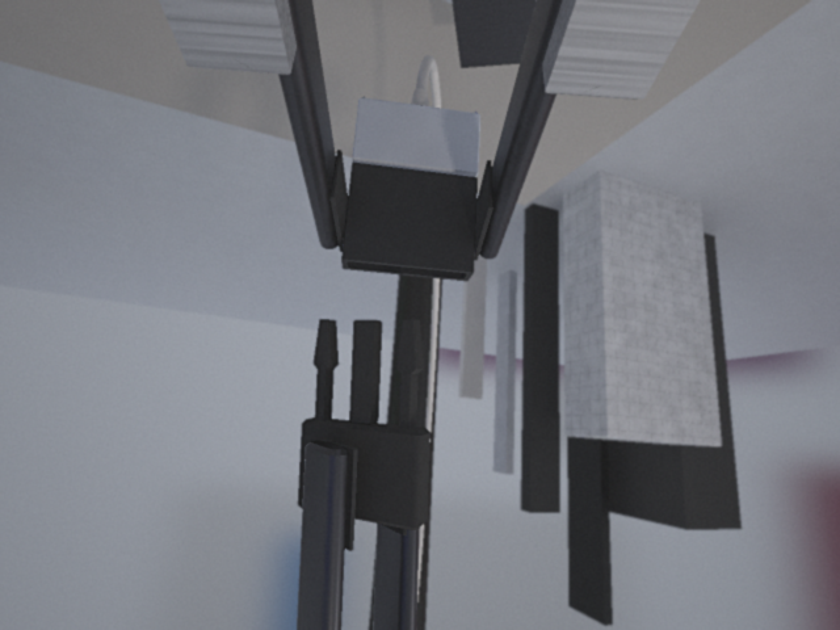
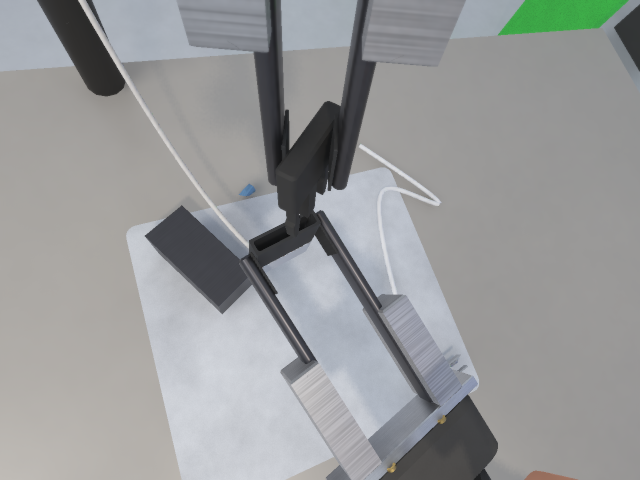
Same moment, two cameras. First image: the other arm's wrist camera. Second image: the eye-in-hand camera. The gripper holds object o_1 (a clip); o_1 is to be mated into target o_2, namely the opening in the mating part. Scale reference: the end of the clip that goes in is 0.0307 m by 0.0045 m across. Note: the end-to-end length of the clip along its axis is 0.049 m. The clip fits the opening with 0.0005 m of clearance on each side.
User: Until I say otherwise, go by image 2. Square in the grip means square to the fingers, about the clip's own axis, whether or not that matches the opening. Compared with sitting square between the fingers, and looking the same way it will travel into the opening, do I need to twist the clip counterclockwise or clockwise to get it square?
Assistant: counterclockwise
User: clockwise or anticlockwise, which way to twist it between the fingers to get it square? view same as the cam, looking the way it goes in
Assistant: anticlockwise
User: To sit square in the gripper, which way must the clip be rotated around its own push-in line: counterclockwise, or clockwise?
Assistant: It must be rotated counterclockwise, by 26.1 degrees.
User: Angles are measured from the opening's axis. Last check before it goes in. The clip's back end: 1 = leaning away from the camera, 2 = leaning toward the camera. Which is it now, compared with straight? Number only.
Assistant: 1
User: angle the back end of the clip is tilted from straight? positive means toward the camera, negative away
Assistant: -3.5°
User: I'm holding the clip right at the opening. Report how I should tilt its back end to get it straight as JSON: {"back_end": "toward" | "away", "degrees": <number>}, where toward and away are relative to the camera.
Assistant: {"back_end": "toward", "degrees": 3.5}
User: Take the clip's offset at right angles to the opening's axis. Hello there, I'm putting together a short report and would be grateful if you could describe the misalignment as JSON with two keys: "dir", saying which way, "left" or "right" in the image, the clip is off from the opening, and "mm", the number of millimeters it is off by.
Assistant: {"dir": "right", "mm": 5.9}
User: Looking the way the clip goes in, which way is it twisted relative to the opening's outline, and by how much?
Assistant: Counterclockwise, 29.4°
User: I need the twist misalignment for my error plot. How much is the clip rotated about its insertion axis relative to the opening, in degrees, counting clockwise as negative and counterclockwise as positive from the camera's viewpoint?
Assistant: 29.4°
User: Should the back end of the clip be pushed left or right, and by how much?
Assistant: Right, 8.2°
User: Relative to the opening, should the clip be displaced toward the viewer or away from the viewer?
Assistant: Toward the viewer
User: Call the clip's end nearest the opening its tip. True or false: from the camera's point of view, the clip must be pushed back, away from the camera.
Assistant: False
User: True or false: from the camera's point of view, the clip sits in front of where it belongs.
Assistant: False
